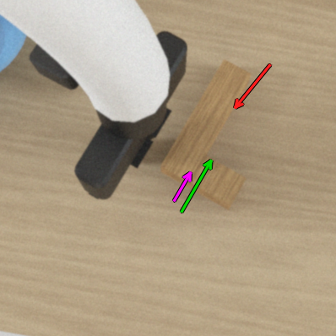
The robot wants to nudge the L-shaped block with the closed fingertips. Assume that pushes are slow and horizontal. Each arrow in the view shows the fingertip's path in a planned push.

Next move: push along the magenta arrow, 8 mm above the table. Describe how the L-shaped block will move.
It slides along with almost no turn.
